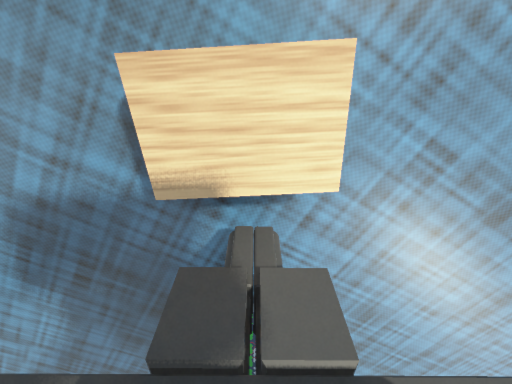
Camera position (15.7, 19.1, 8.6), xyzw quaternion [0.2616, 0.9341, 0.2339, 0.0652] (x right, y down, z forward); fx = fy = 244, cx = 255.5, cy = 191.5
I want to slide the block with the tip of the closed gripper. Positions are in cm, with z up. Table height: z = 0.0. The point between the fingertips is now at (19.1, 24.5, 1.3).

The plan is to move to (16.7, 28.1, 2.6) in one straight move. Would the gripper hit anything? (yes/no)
no

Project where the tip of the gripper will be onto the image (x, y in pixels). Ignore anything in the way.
(360, 310)

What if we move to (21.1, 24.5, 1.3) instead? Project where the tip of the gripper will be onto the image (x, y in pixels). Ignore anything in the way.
(211, 269)

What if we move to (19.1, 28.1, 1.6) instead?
(297, 309)

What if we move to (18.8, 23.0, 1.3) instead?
(239, 216)

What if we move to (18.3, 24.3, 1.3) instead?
(270, 236)

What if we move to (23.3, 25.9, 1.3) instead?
(190, 306)
